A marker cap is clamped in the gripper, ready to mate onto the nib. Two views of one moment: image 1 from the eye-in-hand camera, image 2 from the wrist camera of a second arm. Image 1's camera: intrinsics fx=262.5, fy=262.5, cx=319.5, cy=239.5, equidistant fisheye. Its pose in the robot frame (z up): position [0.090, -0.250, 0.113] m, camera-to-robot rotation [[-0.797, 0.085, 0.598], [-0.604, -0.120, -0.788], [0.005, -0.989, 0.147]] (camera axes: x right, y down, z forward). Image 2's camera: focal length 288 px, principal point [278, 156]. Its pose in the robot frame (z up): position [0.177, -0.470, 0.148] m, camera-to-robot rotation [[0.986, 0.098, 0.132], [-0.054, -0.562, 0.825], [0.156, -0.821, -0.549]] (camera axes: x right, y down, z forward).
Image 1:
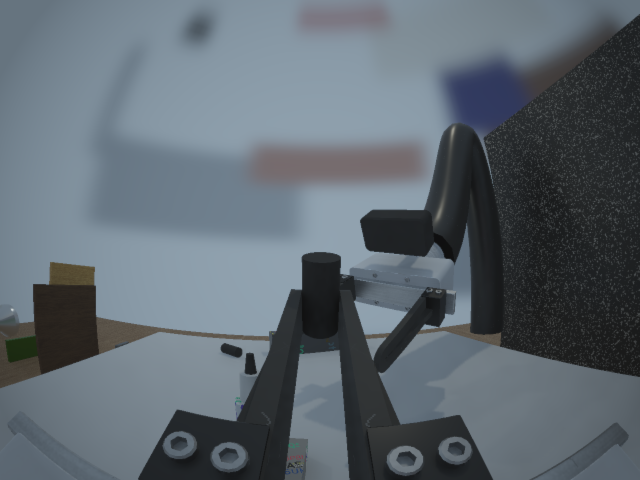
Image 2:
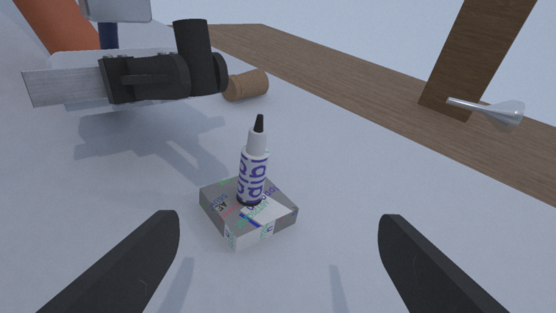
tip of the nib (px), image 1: [249, 353]
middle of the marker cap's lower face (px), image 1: [320, 329]
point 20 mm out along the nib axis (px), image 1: [249, 311]
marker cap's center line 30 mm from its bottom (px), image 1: [321, 261]
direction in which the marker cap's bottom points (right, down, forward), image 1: [-0.02, 0.98, 0.21]
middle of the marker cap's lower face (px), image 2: [202, 94]
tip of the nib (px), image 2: [260, 115]
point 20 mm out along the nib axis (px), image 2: [265, 80]
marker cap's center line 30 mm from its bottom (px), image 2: [190, 26]
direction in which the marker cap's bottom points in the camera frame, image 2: [0.09, 0.94, 0.32]
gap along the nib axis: 14.1 mm
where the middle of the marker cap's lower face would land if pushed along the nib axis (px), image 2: [201, 121]
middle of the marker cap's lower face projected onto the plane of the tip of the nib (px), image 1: [319, 361]
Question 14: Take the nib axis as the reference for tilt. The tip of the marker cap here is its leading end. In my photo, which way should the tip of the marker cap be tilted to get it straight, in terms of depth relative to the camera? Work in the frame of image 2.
Away from the camera
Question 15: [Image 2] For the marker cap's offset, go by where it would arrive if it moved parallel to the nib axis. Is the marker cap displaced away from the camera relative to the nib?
No
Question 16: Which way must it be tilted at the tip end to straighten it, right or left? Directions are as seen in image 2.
left
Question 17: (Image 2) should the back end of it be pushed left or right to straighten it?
right
